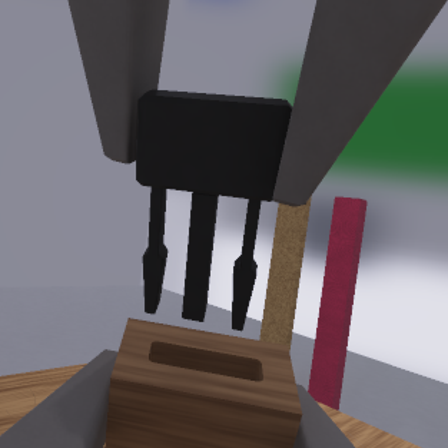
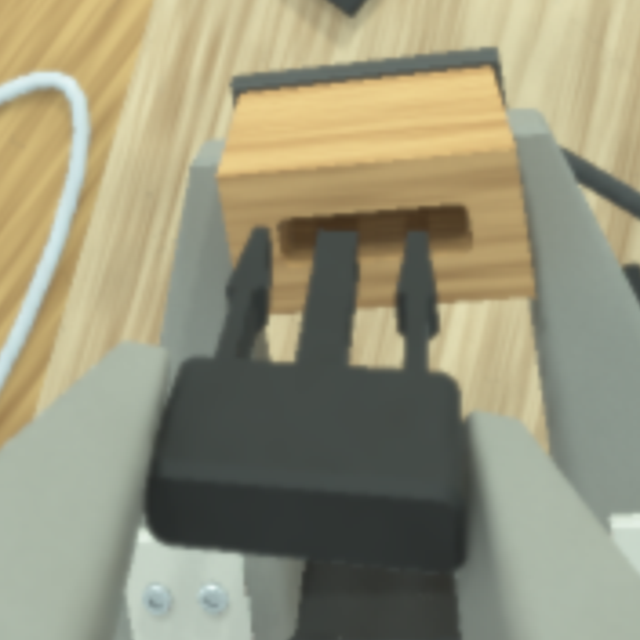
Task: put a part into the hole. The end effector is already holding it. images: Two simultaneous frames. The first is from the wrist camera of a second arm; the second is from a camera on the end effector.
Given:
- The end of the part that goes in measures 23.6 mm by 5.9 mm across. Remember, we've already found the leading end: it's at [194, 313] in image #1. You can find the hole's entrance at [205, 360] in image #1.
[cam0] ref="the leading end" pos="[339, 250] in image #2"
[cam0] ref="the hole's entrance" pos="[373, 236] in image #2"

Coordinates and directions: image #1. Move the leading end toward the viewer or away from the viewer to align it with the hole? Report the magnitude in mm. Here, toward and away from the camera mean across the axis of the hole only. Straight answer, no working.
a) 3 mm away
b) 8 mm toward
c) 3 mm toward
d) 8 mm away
c
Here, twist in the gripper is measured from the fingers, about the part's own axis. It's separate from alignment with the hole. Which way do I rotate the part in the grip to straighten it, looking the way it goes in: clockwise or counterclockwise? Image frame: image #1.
clockwise
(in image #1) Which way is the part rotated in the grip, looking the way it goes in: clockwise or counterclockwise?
counterclockwise
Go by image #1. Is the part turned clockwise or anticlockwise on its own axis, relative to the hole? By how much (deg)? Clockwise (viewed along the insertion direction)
6 degrees clockwise
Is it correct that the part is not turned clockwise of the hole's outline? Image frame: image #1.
No
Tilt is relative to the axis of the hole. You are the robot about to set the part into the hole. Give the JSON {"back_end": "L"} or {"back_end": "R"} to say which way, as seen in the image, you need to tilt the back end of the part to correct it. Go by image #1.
{"back_end": "R"}
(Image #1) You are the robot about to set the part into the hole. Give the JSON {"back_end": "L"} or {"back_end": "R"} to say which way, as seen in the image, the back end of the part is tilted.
{"back_end": "L"}
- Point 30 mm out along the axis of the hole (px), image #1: [226, 239]
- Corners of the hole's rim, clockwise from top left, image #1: [151, 340], [261, 359], [264, 382], [147, 361]
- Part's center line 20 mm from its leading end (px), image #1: [202, 232]
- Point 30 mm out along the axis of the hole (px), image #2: [375, 369]
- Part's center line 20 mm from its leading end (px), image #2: [325, 342]
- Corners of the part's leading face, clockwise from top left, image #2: [252, 226], [427, 231], [429, 276], [255, 269]
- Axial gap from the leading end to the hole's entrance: 9 mm
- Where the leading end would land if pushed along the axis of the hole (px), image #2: [340, 216]
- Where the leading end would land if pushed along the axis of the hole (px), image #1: [189, 348]
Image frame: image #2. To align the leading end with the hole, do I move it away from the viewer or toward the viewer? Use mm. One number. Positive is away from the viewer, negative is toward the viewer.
3
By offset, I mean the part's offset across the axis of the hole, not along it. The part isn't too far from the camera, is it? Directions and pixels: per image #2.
No, it isn't.
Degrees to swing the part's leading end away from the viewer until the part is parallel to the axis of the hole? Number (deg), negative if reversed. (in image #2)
0
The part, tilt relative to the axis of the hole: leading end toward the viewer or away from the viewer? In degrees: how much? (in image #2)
0 degrees
